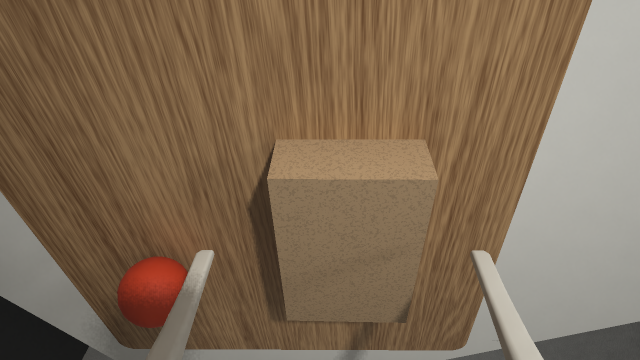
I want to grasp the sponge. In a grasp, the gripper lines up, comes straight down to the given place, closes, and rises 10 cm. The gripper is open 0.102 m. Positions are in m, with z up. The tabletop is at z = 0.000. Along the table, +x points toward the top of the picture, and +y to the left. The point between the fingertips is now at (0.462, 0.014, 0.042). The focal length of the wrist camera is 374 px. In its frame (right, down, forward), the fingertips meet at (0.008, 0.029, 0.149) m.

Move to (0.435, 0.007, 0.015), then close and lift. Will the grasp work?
Yes.
